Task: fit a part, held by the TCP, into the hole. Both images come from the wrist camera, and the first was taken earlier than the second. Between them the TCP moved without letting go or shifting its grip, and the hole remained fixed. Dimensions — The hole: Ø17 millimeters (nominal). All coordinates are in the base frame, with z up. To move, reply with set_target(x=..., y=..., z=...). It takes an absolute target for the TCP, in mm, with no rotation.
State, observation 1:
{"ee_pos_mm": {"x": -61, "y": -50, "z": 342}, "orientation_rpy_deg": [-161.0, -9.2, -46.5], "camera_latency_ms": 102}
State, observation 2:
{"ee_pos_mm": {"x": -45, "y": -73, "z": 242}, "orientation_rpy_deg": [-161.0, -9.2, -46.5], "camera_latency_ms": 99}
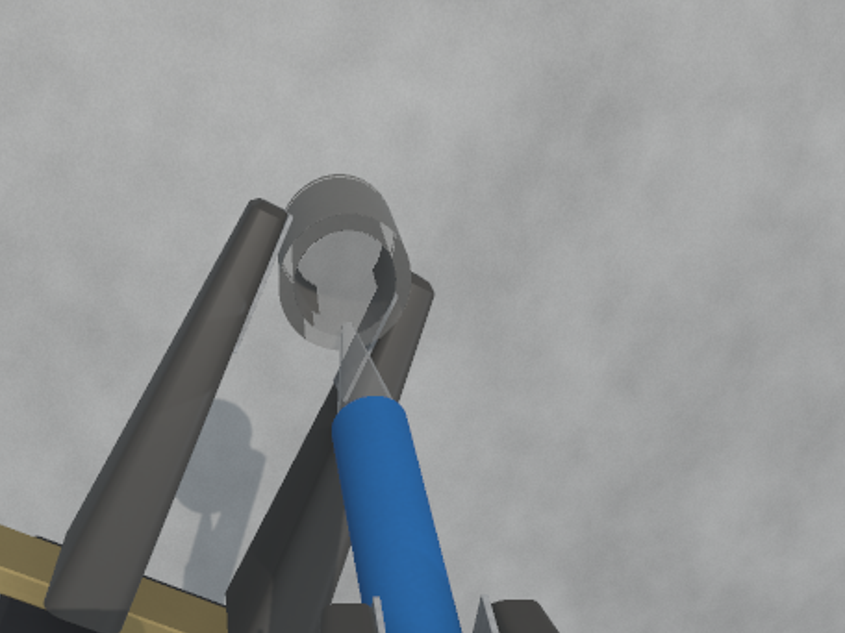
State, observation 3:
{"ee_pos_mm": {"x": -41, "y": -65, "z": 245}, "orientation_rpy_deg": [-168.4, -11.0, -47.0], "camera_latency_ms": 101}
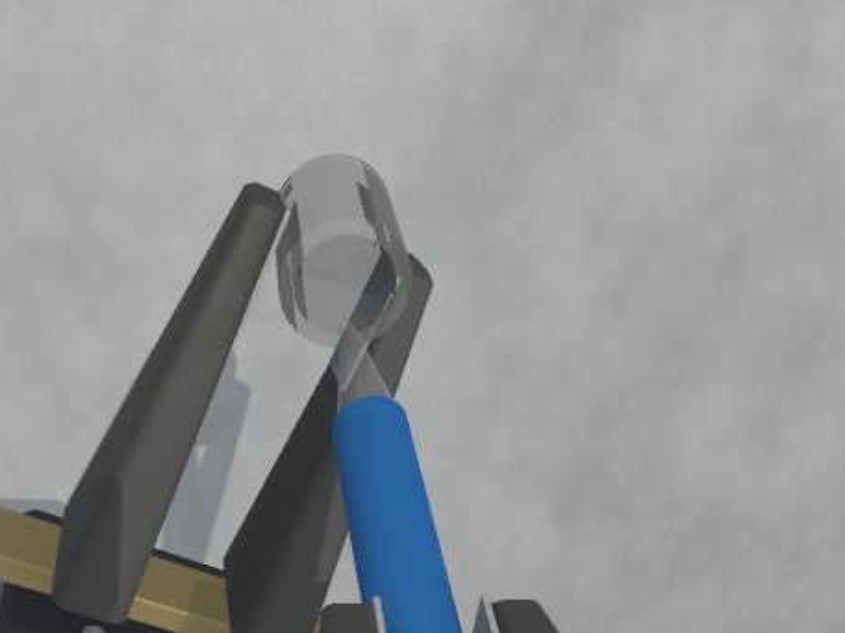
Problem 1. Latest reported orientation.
[-168.4, -11.0, -47.0]
